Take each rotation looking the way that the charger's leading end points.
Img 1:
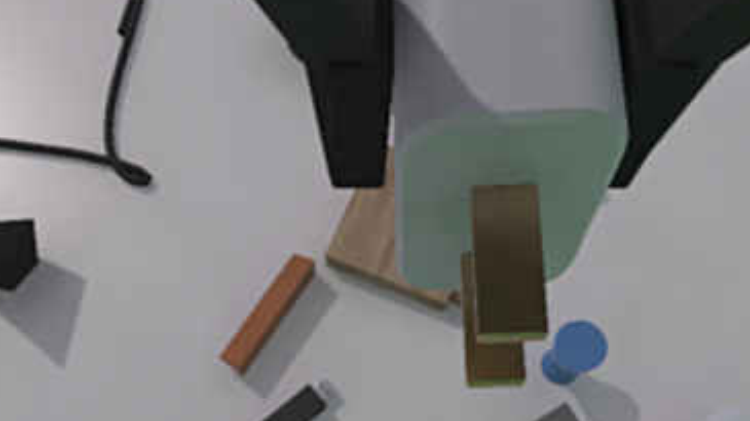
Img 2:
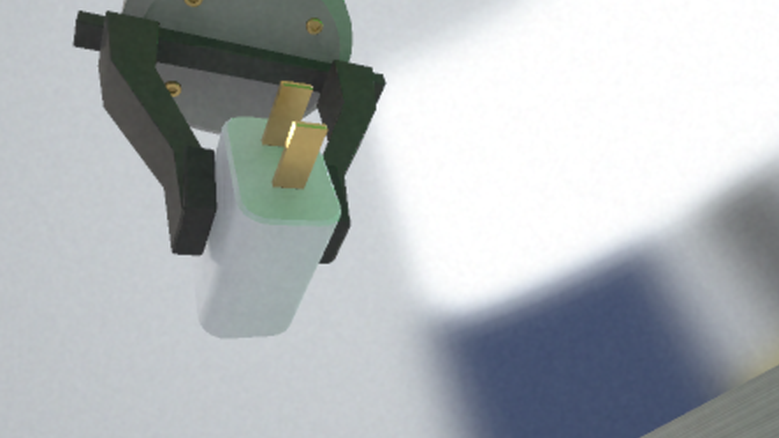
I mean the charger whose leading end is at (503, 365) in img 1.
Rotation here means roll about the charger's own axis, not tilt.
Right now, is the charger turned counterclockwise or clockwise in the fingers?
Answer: Clockwise
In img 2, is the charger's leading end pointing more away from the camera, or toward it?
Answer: Toward
